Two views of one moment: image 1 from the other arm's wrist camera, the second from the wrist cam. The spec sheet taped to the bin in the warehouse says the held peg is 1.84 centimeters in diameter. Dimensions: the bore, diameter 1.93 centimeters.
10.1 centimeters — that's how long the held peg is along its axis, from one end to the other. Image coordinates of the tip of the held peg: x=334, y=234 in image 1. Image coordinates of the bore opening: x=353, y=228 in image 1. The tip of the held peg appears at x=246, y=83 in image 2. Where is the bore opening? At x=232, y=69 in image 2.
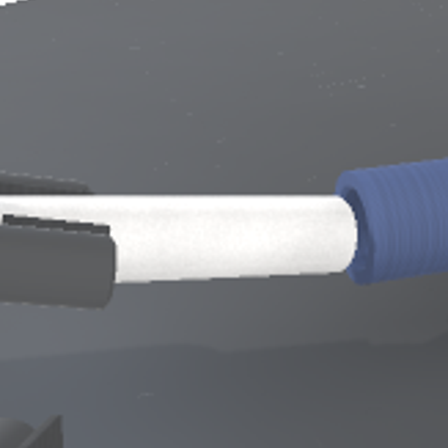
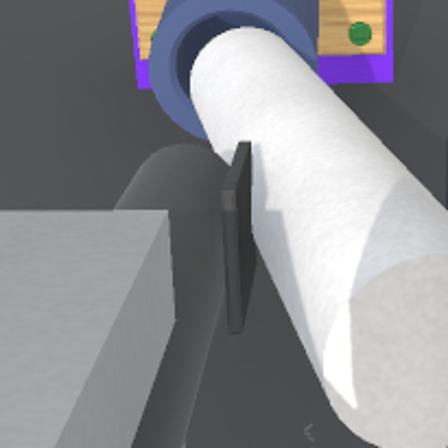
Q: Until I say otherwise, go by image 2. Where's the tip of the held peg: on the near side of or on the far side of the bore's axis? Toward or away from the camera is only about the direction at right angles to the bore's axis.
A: Near side
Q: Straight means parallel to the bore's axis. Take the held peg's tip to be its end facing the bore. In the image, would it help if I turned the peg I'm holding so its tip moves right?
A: Yes
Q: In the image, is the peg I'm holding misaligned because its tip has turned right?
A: No
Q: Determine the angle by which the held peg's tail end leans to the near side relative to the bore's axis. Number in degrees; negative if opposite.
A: 14
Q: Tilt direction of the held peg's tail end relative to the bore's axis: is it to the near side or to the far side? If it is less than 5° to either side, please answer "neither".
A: Near side
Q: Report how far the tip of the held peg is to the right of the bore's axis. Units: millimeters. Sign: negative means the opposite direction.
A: 2.6
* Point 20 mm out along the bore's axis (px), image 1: x=275, y=239
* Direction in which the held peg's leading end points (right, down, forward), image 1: [0.85, -0.05, 0.53]
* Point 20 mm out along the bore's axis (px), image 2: x=222, y=124
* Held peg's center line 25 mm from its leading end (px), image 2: x=273, y=122
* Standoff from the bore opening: 5.8 mm
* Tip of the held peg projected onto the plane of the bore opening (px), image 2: x=248, y=68
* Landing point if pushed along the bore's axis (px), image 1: x=357, y=231
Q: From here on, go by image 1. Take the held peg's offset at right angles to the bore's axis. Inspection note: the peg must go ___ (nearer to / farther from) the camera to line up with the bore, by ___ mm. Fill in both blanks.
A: Farther from, 2.6 mm
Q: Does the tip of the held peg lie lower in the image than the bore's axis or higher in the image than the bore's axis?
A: Lower
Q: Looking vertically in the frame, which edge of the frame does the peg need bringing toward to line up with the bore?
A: The top edge
